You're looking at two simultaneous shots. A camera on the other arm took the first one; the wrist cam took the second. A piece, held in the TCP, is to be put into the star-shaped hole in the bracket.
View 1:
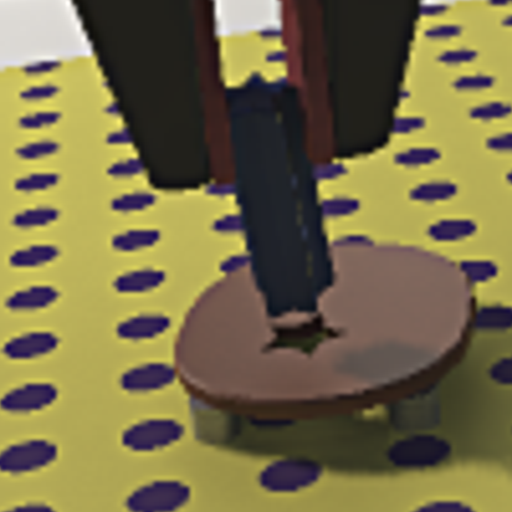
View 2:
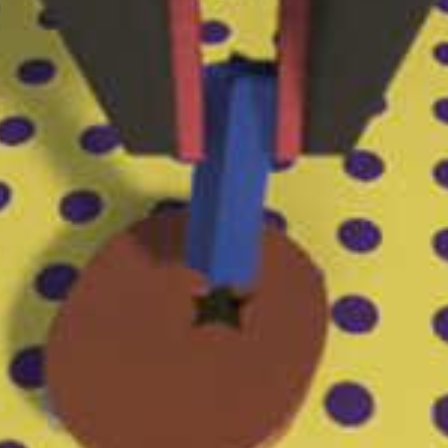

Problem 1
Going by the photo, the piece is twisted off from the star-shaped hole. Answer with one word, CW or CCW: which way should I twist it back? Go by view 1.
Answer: CW
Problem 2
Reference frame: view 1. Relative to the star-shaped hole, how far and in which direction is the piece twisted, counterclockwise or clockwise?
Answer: It's twisted 21° counterclockwise.
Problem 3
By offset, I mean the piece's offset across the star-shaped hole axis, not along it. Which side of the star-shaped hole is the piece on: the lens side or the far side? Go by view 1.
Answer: the lens side
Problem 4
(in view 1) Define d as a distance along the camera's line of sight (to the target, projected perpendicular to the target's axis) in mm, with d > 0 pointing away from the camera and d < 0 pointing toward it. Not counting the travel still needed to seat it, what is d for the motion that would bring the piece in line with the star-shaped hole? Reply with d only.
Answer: 0.9
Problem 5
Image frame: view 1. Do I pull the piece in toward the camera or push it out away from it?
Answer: Push it out away from the camera, 0.9 mm.
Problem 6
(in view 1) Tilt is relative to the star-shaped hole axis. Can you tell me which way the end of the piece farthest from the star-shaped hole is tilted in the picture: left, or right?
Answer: Left
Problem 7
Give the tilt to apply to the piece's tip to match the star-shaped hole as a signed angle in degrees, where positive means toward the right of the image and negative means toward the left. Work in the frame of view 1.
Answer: -3°
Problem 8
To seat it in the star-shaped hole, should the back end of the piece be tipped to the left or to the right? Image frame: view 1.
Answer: right
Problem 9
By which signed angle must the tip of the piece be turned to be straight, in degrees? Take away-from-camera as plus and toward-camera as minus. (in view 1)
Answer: -16°
